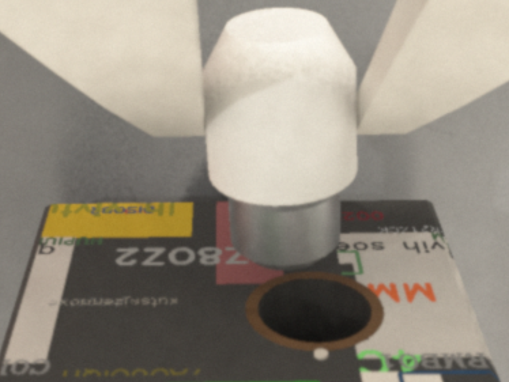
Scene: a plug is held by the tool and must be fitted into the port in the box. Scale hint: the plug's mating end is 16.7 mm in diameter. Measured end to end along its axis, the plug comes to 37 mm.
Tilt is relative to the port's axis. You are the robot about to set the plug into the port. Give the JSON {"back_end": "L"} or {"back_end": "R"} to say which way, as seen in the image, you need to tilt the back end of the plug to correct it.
{"back_end": "R"}
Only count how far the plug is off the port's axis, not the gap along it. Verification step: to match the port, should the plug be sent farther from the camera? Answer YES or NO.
NO
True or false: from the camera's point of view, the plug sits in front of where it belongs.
False
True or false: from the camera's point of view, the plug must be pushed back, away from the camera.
False
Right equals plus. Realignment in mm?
4.5 mm
